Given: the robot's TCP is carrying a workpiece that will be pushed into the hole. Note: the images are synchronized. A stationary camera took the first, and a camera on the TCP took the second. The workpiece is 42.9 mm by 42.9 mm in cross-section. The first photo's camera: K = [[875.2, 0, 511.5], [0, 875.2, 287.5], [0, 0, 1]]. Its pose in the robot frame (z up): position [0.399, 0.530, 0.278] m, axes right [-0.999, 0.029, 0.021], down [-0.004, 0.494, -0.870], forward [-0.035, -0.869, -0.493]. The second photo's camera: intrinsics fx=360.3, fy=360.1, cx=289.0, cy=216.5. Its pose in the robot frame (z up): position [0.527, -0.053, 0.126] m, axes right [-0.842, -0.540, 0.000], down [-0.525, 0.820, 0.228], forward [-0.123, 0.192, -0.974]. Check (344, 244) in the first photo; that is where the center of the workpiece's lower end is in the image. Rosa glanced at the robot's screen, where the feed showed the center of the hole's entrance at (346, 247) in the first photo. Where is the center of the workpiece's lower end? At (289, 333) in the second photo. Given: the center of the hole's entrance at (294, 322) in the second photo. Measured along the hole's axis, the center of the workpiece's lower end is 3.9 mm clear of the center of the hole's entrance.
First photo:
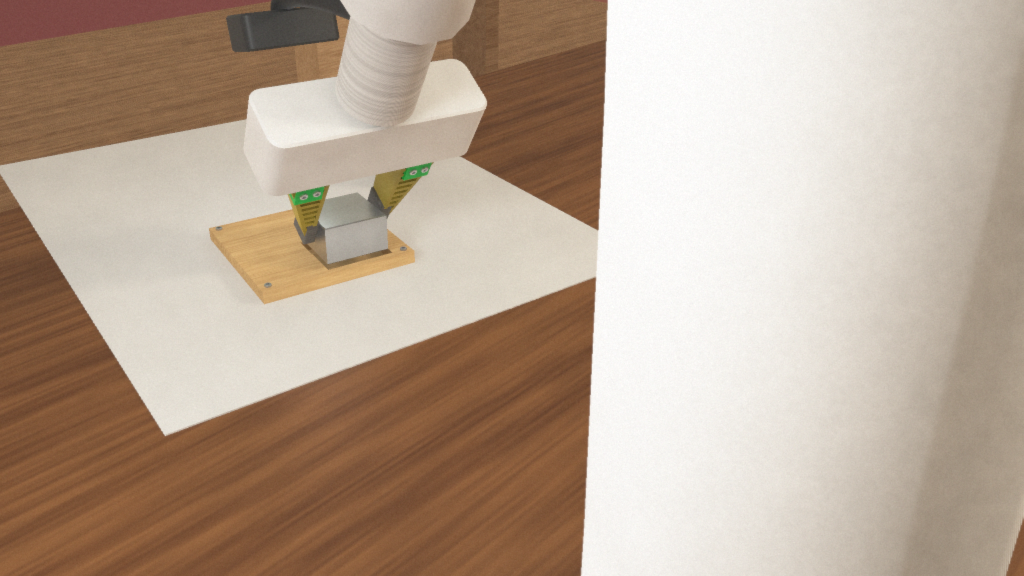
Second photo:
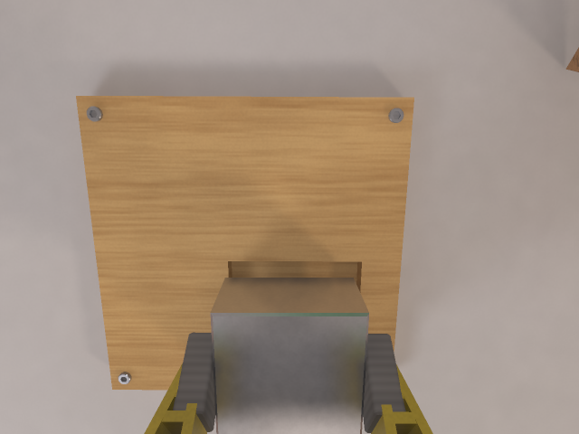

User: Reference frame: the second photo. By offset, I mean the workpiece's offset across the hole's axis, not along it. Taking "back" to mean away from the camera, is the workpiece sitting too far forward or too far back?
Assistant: too far back
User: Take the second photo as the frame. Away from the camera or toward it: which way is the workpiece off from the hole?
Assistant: away
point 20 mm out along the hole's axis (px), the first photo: (343, 220)
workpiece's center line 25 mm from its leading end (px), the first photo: (342, 210)
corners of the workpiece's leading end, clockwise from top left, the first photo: (303, 239), (359, 225), (386, 249), (328, 264)
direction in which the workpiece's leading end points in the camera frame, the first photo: [-0.03, 0.87, 0.49]
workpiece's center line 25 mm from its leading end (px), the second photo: (289, 382)
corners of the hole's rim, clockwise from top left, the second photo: (227, 261), (362, 261), (355, 378), (232, 377)
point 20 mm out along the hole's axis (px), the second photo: (295, 355)
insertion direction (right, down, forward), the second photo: [0.00, -0.23, 0.97]
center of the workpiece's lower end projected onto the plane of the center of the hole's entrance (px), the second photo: (289, 328)
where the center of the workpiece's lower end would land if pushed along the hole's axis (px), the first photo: (344, 249)
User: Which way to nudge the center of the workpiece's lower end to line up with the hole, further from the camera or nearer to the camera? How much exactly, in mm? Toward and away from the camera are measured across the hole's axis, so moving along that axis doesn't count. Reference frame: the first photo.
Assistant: further, 2.9 mm
